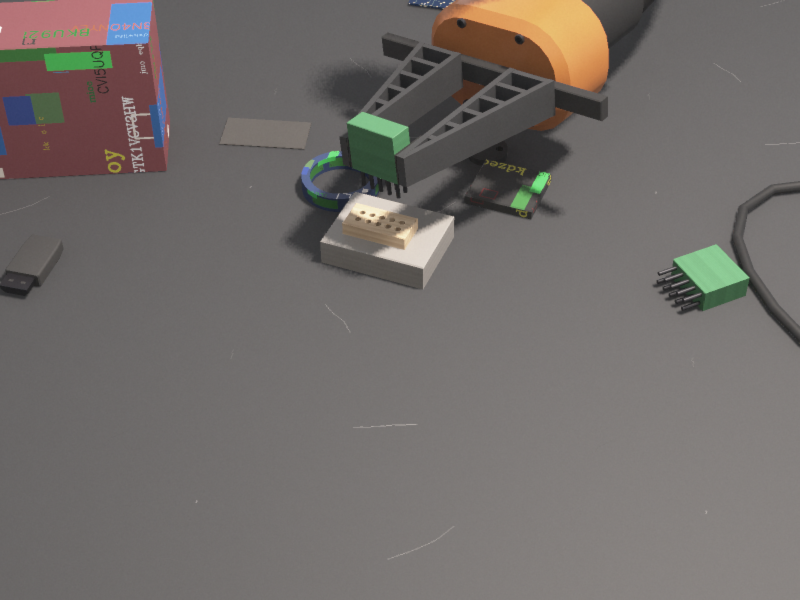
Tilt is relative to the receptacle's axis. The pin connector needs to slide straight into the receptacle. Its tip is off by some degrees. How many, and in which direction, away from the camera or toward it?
5 degrees, toward the camera.
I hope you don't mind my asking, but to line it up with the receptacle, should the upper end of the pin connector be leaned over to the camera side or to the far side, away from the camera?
Camera side
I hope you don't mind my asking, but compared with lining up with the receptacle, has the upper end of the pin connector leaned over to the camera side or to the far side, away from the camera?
Far side
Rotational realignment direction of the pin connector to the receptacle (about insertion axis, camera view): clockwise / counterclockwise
counterclockwise
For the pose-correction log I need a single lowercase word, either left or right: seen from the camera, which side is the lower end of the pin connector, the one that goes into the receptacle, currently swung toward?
right
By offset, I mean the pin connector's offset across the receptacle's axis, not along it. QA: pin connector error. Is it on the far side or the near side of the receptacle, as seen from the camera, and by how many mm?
Near side, 5.6 mm
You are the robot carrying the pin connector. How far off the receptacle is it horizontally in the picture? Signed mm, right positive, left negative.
+2.5 mm
